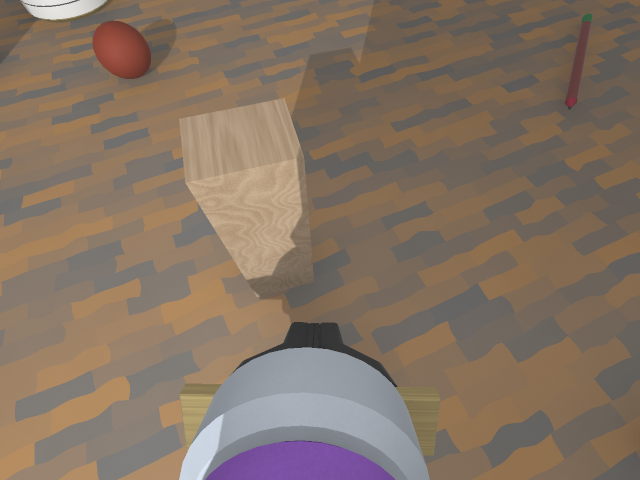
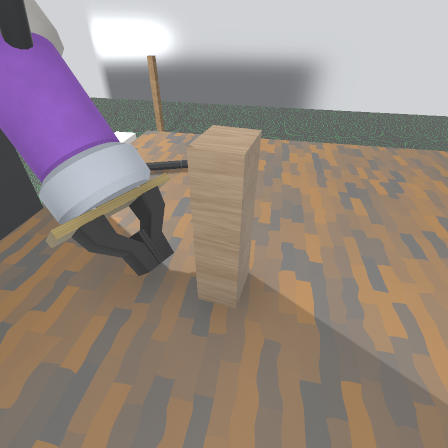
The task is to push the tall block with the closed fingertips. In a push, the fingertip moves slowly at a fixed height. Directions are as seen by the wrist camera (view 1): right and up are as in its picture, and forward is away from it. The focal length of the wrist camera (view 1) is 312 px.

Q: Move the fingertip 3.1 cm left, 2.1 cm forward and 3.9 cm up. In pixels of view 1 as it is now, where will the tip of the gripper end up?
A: [261, 260]

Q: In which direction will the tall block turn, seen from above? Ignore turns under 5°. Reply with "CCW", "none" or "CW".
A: CW

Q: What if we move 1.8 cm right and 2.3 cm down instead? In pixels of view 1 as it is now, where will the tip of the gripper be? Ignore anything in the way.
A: [349, 386]

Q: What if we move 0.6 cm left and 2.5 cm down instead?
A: [302, 389]

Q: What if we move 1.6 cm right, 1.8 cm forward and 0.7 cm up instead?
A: [343, 317]
